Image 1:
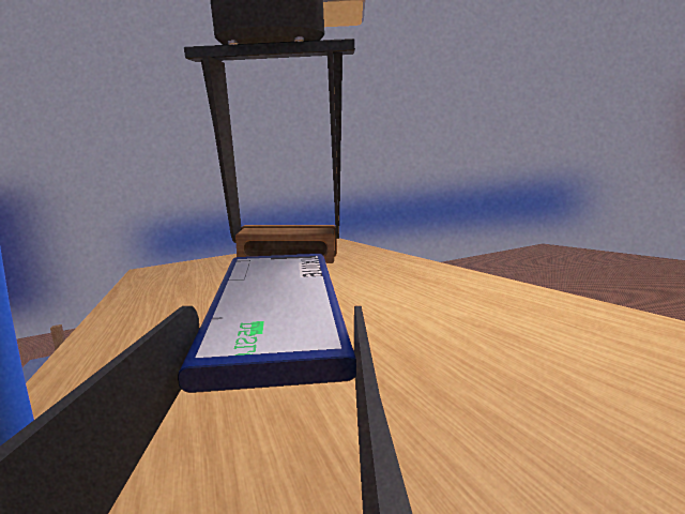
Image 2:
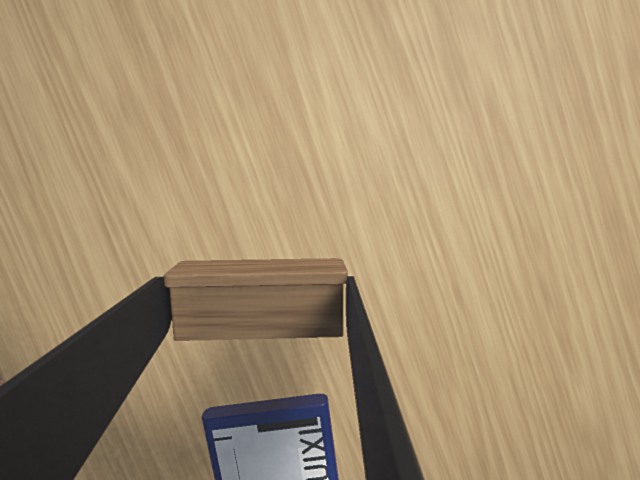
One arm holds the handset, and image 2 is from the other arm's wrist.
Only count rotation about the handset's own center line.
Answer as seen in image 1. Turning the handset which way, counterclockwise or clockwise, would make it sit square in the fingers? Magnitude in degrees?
clockwise, 1 degree
